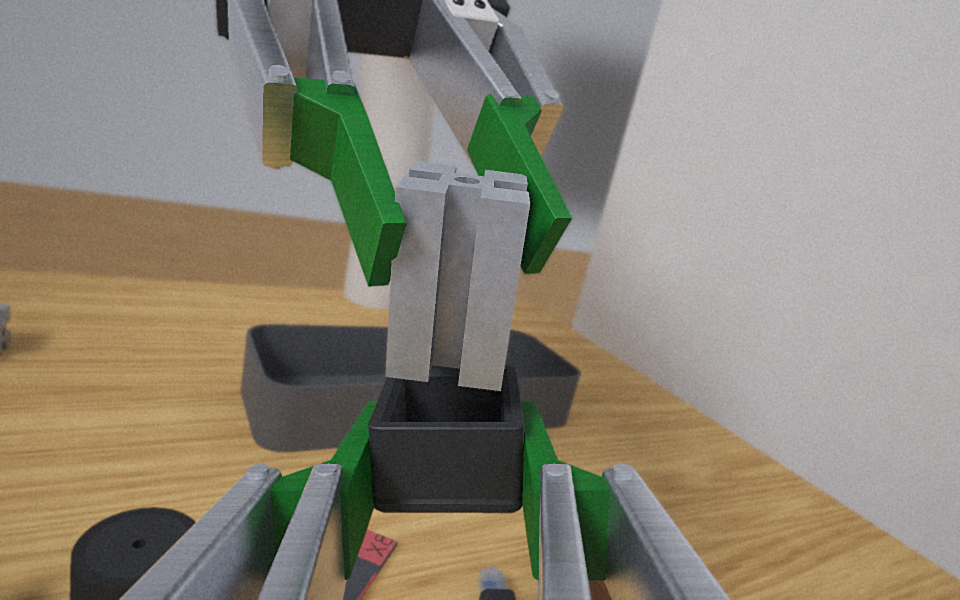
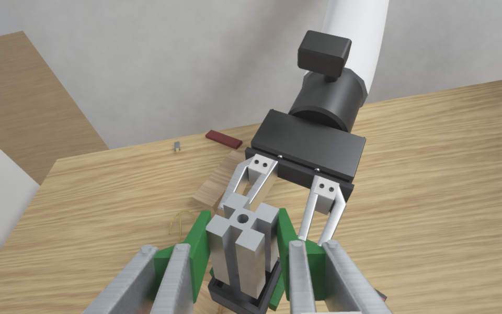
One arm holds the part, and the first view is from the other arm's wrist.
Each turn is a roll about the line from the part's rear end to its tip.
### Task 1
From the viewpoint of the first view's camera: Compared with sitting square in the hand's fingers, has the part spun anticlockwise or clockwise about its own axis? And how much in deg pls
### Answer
clockwise, 28 deg
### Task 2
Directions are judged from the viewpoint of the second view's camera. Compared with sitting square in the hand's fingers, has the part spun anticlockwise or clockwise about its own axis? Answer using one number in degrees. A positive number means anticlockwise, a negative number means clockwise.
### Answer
-28
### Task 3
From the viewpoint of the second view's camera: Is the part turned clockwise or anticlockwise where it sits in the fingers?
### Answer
clockwise
